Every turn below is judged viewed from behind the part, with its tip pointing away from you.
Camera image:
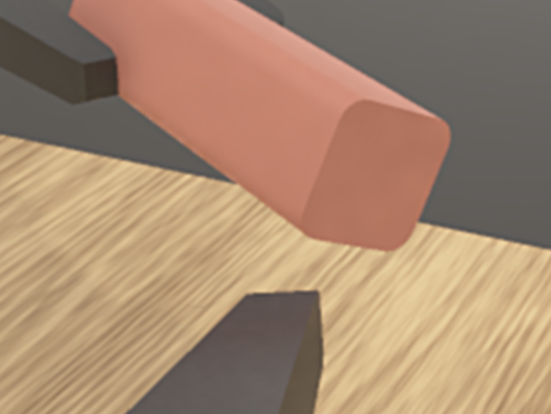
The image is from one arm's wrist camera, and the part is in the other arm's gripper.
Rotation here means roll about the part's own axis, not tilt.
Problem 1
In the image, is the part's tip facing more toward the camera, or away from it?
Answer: toward
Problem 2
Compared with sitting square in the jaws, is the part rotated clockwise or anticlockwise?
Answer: anticlockwise
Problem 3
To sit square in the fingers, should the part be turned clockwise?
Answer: yes
